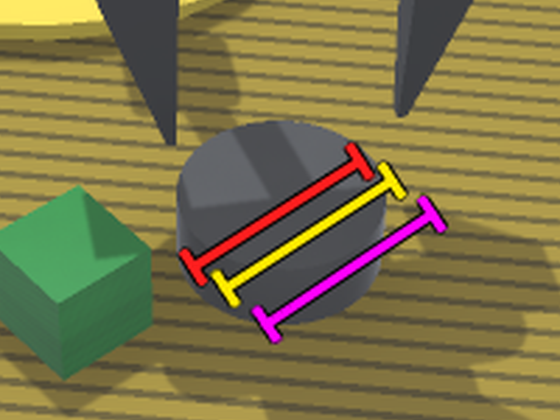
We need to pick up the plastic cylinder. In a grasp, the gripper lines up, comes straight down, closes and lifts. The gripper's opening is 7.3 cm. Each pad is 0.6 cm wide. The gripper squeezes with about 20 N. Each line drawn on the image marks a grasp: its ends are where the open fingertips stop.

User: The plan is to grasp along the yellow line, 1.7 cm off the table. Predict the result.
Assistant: It's held firmly, and lifts cleanly.
